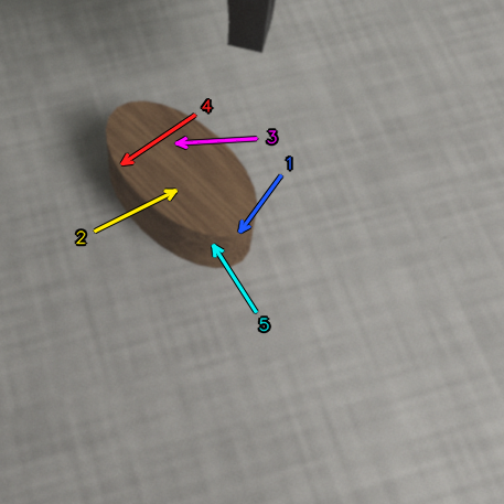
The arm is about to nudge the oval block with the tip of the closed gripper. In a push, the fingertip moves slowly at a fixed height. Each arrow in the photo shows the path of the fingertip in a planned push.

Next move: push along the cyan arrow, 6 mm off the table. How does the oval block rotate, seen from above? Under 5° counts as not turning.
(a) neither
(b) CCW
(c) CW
a
